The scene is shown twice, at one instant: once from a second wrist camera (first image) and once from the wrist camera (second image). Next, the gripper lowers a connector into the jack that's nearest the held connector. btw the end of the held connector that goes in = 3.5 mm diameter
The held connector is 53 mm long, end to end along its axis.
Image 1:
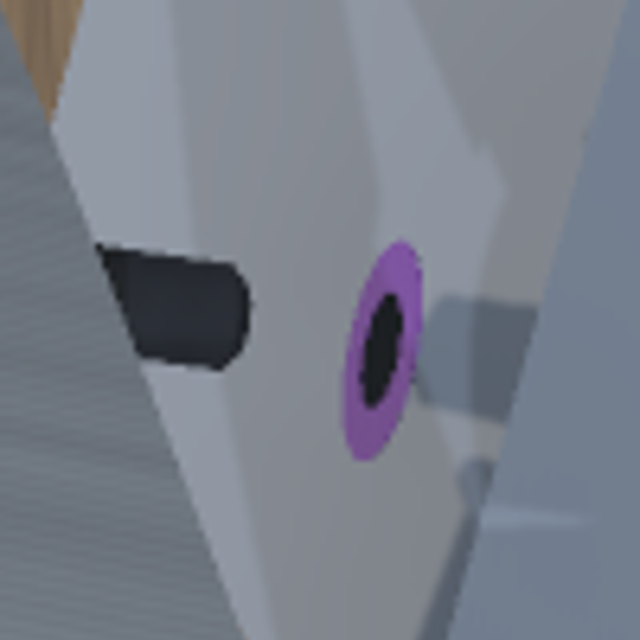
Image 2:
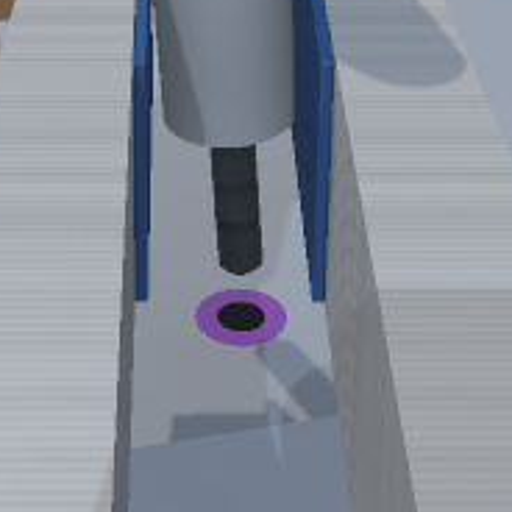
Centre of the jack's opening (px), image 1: [382, 350]
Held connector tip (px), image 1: [240, 319]
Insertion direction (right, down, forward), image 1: [0.97, 0.22, 0.05]
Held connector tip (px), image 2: [241, 265]
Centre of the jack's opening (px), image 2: [240, 316]
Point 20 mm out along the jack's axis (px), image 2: [244, 95]
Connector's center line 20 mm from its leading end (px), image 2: [225, 41]
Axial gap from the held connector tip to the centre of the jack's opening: 4.7 mm
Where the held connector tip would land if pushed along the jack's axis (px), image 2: [240, 316]
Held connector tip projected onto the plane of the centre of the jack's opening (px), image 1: [381, 350]

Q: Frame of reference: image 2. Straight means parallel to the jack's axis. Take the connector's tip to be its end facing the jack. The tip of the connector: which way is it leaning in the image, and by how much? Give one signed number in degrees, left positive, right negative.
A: -4°

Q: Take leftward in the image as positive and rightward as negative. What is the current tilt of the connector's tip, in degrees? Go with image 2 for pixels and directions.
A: -4°

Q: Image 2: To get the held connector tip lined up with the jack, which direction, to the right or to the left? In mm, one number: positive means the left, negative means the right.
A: 0.0

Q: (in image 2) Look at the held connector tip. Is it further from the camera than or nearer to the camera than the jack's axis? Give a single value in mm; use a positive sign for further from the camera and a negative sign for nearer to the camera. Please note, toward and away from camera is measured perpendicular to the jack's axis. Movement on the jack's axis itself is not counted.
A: 0.1

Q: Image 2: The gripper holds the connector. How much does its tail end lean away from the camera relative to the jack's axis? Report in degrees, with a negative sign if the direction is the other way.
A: -1

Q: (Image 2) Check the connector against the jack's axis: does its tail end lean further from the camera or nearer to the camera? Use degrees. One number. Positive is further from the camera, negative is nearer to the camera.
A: -1
